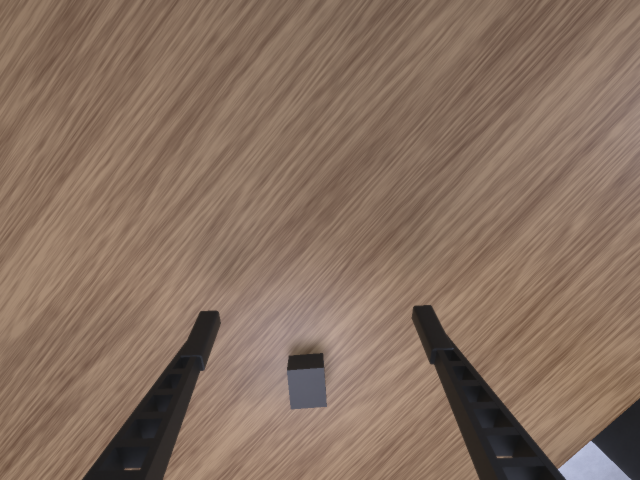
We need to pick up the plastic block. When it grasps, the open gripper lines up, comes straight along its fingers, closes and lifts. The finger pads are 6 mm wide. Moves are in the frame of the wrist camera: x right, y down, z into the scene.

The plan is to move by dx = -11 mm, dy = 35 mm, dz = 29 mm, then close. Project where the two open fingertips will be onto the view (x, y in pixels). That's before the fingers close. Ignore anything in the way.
(215, 365) and (380, 361)

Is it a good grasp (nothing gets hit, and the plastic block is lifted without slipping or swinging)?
Yes

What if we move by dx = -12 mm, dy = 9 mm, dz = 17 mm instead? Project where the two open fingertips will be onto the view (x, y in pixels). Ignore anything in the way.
(208, 326) and (383, 322)

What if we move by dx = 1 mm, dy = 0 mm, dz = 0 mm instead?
(221, 317) and (413, 312)

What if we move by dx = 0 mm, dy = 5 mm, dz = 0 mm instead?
(220, 327) and (412, 322)
